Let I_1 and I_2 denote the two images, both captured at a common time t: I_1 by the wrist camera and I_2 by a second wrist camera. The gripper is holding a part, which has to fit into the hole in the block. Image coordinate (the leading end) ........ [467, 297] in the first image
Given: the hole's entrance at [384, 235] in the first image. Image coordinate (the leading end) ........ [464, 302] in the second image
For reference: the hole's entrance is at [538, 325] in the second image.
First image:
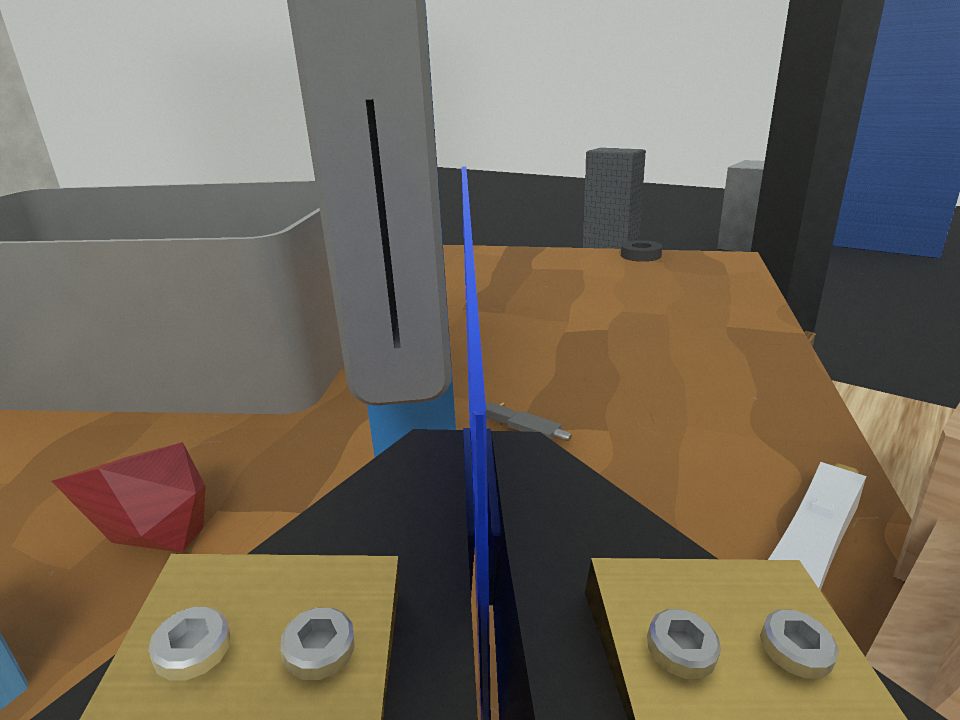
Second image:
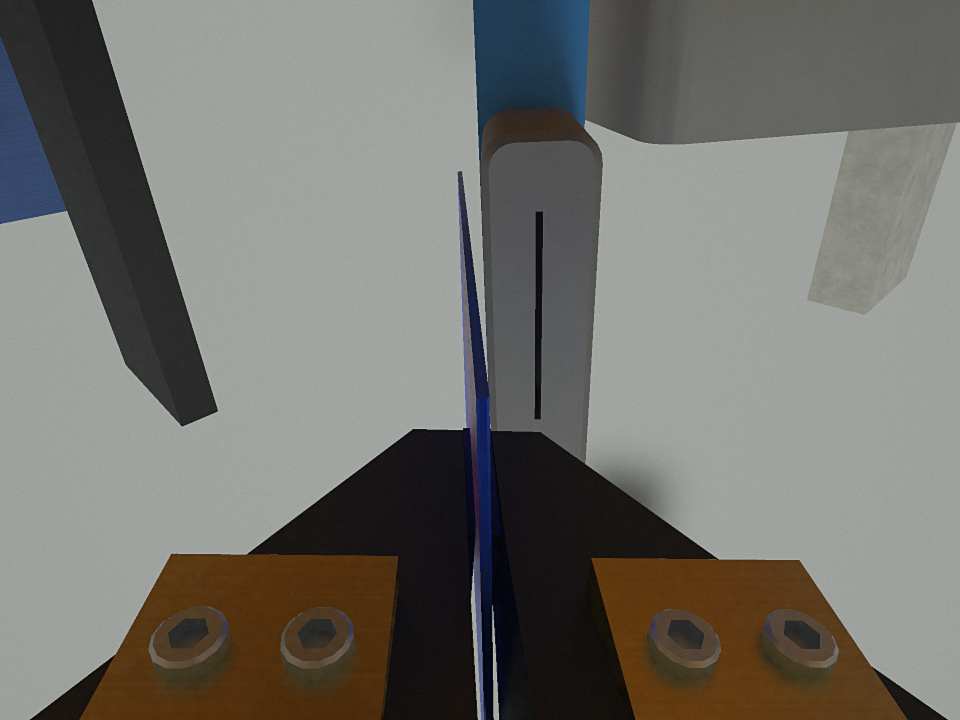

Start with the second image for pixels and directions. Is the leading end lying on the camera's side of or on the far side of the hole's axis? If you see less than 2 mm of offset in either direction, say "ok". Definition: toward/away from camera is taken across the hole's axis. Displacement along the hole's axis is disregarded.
camera's side

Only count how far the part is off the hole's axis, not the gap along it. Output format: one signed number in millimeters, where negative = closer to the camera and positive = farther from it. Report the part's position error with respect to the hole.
-12.1

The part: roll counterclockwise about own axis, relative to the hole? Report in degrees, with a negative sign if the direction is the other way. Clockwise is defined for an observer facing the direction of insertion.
-1.3

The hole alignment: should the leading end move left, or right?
right

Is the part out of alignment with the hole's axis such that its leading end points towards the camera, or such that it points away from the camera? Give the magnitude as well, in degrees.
away, 2.4 degrees

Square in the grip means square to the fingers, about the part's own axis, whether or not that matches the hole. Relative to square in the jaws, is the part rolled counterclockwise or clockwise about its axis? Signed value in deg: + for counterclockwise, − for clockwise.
4.3

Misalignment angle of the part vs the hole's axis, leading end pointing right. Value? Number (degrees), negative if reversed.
-3.7

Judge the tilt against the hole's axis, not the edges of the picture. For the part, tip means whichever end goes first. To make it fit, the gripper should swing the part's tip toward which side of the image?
Right
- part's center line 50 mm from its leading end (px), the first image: [474, 434]
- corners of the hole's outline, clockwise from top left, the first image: [365, 103], [373, 103], [400, 345], [393, 345]
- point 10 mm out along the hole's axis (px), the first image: [382, 246]
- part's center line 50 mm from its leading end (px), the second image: [472, 433]
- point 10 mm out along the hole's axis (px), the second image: [541, 344]
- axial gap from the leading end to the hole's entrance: 11.6 mm
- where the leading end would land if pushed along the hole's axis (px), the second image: [465, 281]
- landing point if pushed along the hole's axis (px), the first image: [463, 280]

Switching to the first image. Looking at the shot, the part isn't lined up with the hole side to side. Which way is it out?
Right

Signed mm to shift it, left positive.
17.1 mm
